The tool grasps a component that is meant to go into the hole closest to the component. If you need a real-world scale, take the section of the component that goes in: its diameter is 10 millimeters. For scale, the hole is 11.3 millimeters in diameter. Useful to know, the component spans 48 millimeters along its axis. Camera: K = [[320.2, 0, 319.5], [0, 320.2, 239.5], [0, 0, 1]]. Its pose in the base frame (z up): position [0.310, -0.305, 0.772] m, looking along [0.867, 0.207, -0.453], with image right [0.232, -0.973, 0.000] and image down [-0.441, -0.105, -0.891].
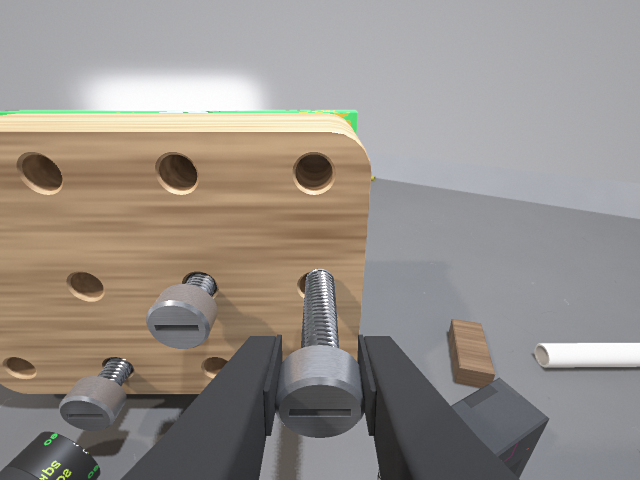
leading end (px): (319, 280)
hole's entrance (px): (315, 286)
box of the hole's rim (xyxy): [299, 273, 330, 299]
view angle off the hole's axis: 35 degrees
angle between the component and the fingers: 14 degrees
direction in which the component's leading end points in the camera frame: [0.00, -0.45, 0.89]
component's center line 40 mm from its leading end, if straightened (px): (319, 378)
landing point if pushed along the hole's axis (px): (319, 274)
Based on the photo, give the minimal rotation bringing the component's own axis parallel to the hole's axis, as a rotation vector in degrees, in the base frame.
[0, 0, 0]
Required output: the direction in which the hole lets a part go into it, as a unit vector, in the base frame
[0.97, 0.23, 0.00]
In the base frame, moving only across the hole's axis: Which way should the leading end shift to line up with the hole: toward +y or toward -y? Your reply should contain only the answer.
+y
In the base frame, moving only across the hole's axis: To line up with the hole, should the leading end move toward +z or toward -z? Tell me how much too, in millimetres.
-z, 5.2 mm
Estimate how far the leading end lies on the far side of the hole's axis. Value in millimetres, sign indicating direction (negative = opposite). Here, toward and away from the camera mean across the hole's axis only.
-5.2
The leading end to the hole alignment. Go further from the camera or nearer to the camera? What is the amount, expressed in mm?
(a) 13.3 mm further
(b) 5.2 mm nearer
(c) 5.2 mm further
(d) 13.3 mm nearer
c
